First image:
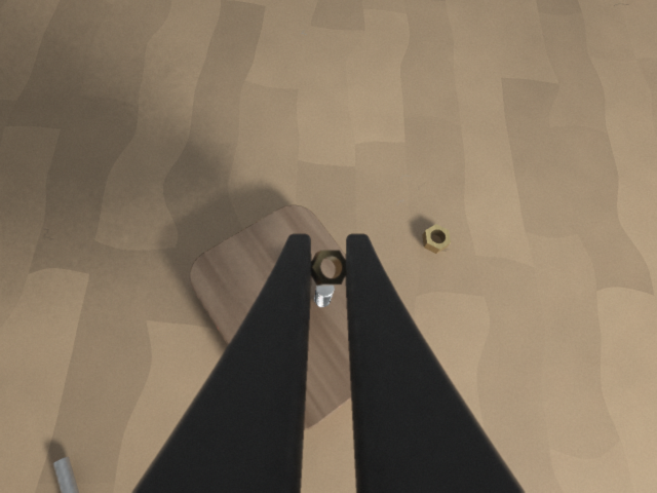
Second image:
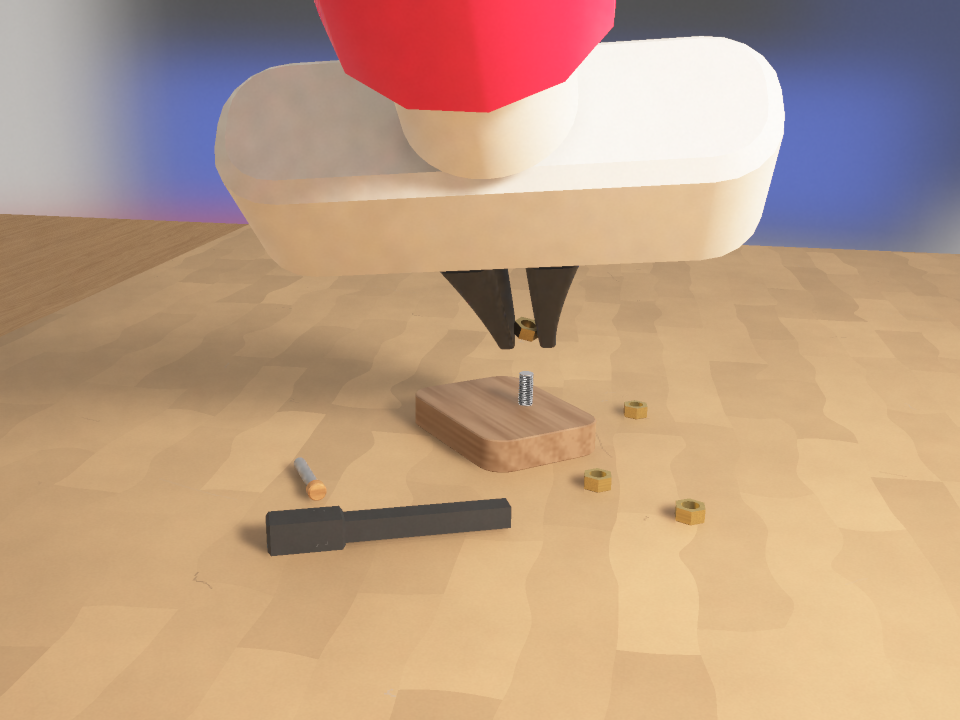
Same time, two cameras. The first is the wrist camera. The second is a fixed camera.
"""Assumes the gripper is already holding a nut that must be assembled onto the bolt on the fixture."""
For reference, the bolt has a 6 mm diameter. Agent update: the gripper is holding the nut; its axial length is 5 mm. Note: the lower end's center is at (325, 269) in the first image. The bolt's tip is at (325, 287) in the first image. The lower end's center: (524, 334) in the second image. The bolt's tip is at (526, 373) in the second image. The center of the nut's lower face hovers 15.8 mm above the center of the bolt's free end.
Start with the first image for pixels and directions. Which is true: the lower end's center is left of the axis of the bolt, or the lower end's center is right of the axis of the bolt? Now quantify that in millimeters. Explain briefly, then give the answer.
Lower end at (325, 269), bolt at (325, 287)
Gap along the axis ≈ 15.8 mm
Pushed straight on, it lands at (321, 285)
Its miss has a component of 4.1 px left
Scale that way ≈ 3.1 px/mm
Offset = 4.1 / 3.1 = 1.3 mm
=> left, 1.3 mm
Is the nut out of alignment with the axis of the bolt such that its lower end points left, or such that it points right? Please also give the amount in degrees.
left, 18°
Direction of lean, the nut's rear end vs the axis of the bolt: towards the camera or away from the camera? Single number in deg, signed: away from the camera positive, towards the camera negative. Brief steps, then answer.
Lower end at (325, 269)
10 mm back along its center line: (337, 265)
If it were straight, that would be at (328, 256)
The difference has a component of 5.0 px towards the camera
At about 3.46 px/mm, that's 5.0 / 3.46 = 1.4 mm
Its rear end leans asin(1.4 / 10) = 8° that way, so its lower end points away from the camera
=> -8
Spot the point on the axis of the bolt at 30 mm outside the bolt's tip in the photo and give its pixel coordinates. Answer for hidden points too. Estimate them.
(334, 253)
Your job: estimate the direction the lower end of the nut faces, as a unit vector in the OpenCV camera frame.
[-0.34, 0.16, 0.92]
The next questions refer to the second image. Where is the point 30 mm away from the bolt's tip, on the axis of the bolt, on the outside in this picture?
(528, 300)
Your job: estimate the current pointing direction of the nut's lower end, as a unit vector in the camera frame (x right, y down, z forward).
[-0.27, 0.83, 0.49]
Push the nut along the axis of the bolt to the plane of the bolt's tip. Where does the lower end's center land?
(523, 372)
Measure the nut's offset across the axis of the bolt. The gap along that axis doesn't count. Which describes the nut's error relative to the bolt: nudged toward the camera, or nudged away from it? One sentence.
It's nudged away from the camera.
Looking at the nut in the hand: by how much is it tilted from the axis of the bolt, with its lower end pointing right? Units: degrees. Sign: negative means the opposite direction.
-15
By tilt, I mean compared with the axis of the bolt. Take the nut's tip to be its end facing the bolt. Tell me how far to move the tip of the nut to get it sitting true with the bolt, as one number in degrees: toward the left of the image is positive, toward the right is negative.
-15°
